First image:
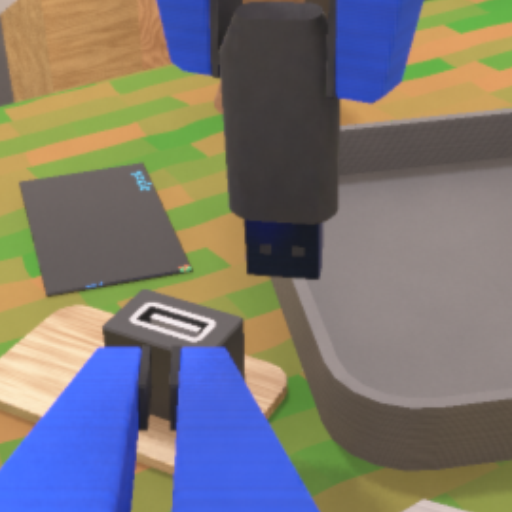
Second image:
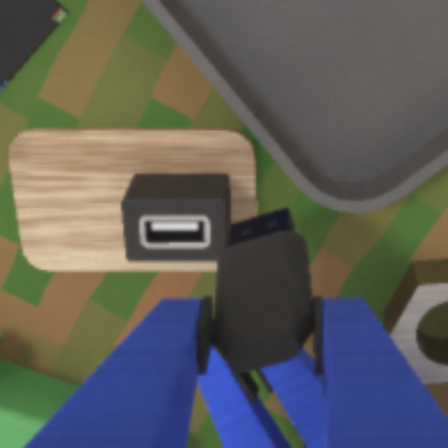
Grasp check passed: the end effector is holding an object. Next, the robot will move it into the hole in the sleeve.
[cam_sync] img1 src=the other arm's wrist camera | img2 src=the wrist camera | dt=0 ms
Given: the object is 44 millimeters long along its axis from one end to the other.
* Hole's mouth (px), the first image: (172, 321)

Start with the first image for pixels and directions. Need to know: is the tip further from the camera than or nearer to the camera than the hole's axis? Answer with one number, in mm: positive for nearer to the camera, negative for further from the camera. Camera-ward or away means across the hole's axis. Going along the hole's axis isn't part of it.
4

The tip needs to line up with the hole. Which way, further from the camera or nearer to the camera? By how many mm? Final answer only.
Further, 4 mm
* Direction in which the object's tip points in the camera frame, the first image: [0.07, 0.72, 0.69]

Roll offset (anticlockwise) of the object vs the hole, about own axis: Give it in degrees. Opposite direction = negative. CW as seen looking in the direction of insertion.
18

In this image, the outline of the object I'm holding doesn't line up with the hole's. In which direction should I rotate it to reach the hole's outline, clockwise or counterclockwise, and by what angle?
Clockwise, 18°.

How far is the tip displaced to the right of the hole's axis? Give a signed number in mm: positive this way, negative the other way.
19

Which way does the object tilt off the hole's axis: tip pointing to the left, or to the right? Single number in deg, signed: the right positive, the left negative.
2
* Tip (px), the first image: (284, 270)
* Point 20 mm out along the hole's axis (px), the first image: (165, 220)

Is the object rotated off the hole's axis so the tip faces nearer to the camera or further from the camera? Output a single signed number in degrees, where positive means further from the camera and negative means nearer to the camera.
6

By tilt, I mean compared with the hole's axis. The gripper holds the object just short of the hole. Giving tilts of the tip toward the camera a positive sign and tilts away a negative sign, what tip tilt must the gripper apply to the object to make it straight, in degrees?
+6°
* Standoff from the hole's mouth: 12 mm
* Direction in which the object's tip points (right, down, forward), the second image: [-0.03, -0.55, 0.83]
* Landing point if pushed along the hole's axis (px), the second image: (263, 202)
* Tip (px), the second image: (262, 224)
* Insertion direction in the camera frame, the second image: [-0.01, -0.47, 0.88]
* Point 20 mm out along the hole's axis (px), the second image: (164, 271)

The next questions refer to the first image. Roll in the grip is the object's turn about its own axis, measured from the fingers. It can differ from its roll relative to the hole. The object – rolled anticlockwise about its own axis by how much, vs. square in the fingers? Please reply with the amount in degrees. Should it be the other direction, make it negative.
18
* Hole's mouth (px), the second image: (174, 231)
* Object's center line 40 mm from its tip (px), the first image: (279, 38)
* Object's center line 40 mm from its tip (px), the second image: (262, 339)
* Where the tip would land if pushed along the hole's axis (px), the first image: (284, 331)

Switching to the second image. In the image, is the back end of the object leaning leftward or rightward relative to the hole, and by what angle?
Rightward, 2°

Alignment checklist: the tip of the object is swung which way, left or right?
left

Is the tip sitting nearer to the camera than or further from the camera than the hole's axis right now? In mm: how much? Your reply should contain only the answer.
Nearer, 10 mm

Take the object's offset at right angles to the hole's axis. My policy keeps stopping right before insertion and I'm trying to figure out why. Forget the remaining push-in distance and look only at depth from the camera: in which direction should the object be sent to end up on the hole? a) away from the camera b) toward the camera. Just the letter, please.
a
